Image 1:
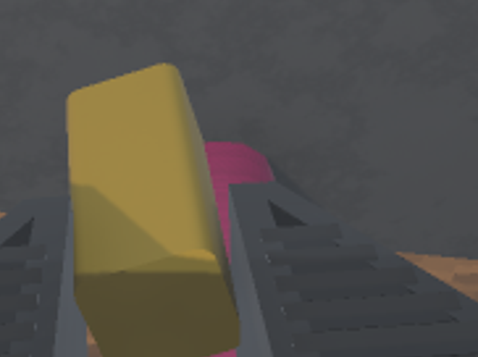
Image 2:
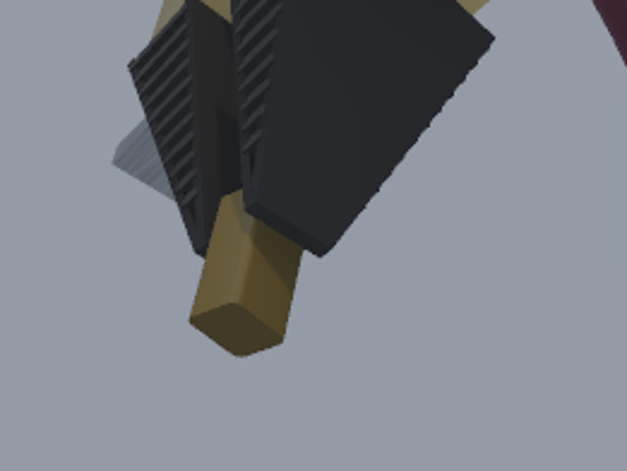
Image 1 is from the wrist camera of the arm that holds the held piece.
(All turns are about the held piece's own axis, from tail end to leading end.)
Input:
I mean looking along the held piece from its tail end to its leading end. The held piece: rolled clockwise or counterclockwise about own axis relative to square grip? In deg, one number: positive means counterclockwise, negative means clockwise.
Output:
14

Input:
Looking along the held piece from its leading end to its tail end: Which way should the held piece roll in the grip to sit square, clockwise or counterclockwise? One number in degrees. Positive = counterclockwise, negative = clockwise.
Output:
14

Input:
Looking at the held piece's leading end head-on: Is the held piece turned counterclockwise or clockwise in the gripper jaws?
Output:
clockwise

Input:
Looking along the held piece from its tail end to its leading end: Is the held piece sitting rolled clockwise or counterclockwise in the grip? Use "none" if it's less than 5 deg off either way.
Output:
counterclockwise
